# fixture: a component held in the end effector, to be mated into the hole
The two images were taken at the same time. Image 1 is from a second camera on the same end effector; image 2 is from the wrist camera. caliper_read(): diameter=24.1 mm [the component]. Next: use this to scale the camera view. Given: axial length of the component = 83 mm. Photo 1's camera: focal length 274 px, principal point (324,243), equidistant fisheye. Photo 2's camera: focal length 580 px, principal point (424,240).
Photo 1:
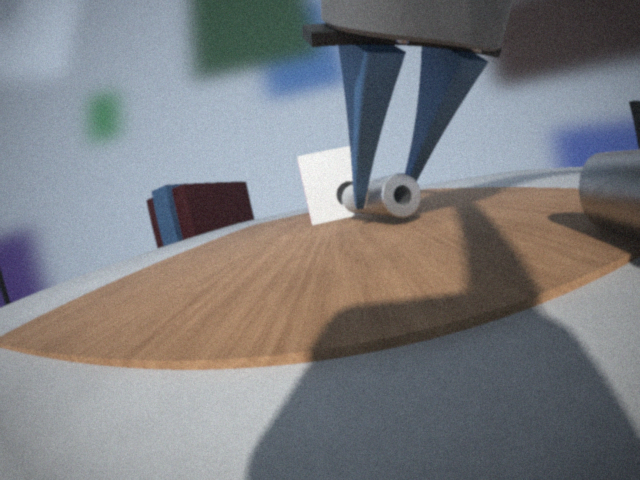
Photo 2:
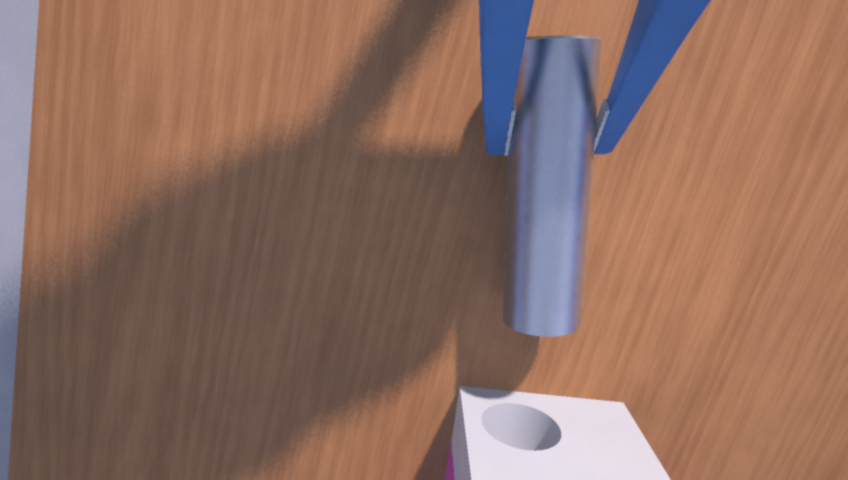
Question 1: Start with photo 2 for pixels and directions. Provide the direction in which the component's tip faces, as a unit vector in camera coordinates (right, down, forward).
[0.00, 0.96, 0.27]

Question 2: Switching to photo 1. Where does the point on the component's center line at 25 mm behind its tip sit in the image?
(366,197)

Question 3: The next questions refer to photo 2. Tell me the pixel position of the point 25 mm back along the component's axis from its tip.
(545,243)

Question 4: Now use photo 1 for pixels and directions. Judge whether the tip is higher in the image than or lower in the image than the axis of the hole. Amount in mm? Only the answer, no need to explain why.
Lower, 4.3 mm

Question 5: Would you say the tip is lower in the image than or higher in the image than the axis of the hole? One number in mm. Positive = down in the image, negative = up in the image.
+4.3

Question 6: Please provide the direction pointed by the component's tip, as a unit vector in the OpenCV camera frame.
[-0.19, -0.13, 0.97]

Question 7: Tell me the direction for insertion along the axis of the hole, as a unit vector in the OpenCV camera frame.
[-0.07, -0.15, 0.99]

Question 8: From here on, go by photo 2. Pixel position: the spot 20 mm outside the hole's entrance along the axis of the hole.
(531,370)

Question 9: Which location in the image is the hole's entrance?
(521,425)

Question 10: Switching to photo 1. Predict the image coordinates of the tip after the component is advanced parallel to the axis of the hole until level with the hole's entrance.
(349,198)

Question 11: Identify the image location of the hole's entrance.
(349,194)

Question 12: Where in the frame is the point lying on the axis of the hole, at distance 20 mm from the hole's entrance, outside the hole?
(353,193)

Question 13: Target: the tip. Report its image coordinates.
(356,198)

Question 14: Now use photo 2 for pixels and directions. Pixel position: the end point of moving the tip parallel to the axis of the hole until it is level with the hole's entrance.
(522,418)

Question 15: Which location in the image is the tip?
(541,320)

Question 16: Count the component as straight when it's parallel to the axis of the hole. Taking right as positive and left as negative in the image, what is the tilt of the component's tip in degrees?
7°
